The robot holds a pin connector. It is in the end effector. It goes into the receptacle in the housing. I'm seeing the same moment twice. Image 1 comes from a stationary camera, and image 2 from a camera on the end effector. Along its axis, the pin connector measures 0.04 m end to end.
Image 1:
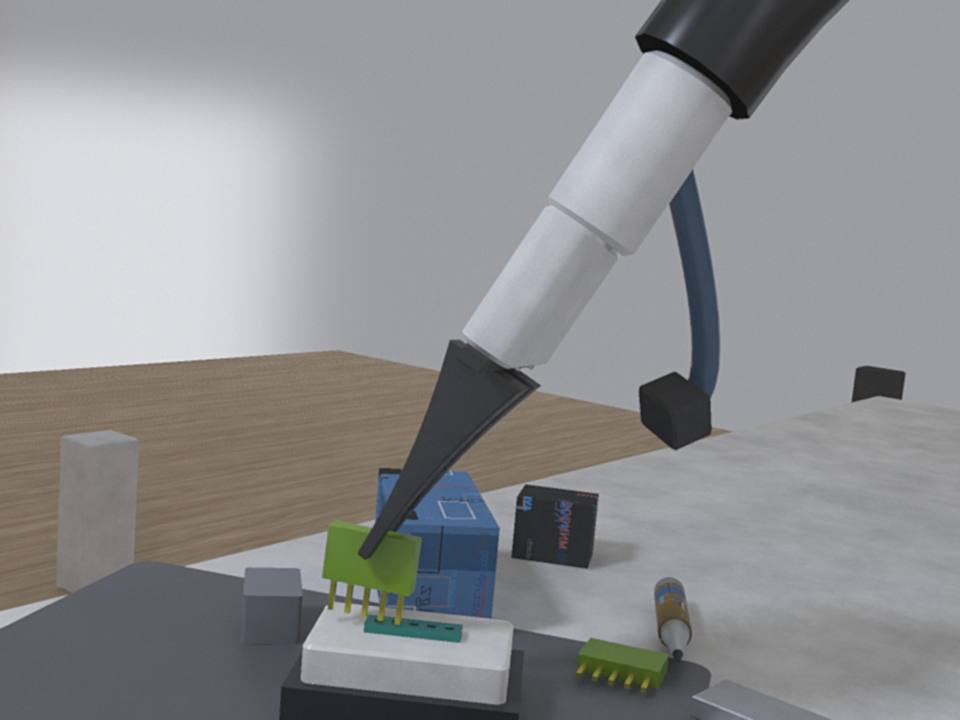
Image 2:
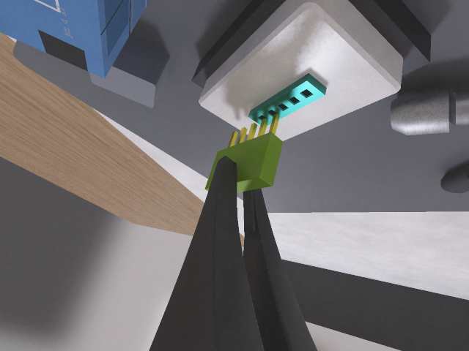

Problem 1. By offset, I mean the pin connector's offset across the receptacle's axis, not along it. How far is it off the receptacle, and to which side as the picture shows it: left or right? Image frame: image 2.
11 mm to the left

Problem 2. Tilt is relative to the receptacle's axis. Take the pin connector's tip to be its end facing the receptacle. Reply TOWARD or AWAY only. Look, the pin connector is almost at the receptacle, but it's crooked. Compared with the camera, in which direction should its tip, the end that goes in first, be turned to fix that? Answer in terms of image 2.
TOWARD

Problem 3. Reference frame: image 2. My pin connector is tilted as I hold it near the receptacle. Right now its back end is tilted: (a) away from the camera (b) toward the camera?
b

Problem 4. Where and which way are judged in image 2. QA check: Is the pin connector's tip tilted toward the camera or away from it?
The tip is tilted 3° away from the camera.

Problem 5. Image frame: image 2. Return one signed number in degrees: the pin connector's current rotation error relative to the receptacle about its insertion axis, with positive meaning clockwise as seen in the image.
9

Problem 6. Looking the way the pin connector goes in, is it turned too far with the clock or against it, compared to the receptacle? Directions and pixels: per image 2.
With it

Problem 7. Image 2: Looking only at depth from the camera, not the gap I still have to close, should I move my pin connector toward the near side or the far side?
Toward the near side.

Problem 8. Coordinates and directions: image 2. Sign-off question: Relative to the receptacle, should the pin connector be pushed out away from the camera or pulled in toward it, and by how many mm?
In toward the camera, 20 mm
